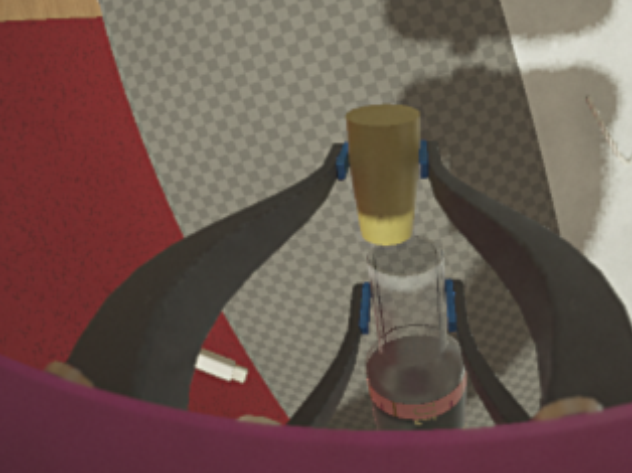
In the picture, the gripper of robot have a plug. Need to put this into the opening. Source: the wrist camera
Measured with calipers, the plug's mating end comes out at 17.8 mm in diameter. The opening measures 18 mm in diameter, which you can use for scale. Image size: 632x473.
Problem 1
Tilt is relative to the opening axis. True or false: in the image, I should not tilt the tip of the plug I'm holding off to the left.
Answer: True
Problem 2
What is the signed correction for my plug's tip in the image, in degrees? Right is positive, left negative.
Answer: 3°
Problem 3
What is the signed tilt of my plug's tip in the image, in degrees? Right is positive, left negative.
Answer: -3°
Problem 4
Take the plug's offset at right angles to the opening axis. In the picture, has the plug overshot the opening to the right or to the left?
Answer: It has overshot to the left.
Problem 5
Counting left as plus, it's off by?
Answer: 4.4 mm
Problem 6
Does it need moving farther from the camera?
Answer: No.
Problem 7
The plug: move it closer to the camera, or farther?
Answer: Closer
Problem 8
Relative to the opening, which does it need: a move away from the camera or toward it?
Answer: toward
